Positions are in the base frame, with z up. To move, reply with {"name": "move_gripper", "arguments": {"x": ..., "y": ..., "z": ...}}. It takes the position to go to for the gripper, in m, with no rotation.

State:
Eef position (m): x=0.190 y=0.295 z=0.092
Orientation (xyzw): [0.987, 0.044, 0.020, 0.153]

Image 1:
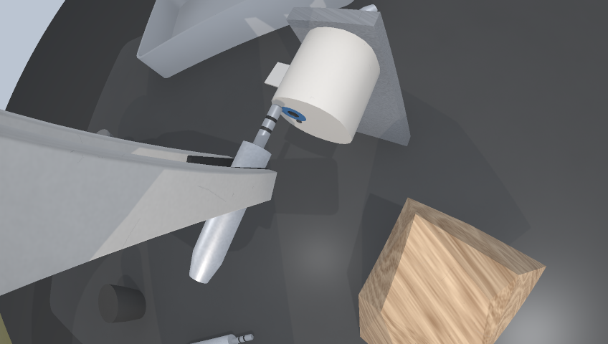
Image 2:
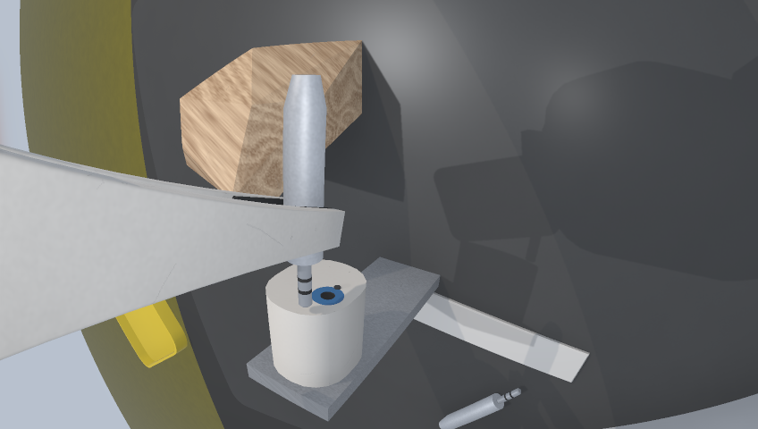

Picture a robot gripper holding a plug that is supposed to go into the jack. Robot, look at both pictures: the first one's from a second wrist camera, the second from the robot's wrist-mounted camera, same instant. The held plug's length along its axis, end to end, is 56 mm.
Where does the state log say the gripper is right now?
x=0.190 y=0.295 z=0.092
